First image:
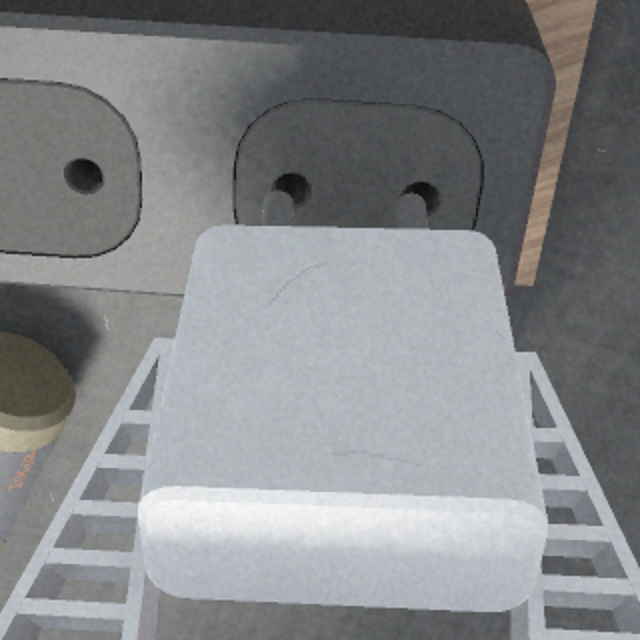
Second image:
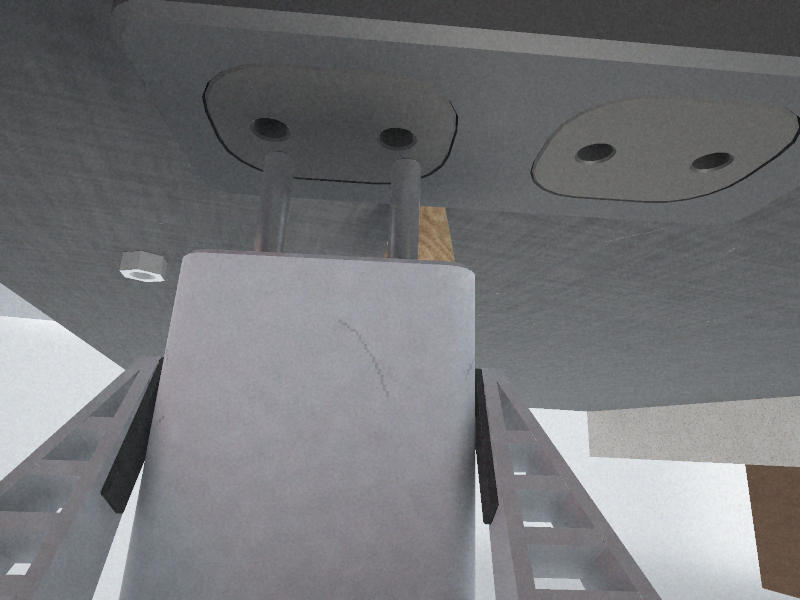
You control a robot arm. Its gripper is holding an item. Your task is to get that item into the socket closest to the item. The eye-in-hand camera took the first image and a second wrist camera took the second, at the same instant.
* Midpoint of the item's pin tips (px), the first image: [344, 203]
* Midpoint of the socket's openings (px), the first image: [355, 195]
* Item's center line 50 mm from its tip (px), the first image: [340, 445]
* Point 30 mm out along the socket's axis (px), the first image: [353, 309]
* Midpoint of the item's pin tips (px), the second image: [343, 160]
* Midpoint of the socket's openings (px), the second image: [334, 135]
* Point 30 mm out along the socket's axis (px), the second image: [319, 328]
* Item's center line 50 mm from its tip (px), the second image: [311, 519]
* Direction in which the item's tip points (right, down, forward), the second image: [0.04, -0.95, 0.31]
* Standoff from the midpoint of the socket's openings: 3.9 mm
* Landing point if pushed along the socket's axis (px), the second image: [345, 138]
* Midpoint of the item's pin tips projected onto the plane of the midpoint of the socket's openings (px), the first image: [344, 190]

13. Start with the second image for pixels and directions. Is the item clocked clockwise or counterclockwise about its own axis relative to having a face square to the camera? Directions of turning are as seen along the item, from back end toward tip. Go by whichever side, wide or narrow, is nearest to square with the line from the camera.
Counterclockwise

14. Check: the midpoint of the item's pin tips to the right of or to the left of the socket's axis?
Right

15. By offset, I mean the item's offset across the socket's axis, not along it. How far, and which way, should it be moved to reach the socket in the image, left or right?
1.7 mm left

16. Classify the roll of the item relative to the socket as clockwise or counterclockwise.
Counterclockwise

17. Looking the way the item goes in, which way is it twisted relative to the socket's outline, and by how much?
Counterclockwise, 3°

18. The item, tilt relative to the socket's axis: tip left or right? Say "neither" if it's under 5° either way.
neither

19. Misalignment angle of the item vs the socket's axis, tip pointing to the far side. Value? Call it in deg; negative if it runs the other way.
+2

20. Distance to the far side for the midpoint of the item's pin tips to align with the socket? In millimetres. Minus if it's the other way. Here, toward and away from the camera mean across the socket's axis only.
-0.4
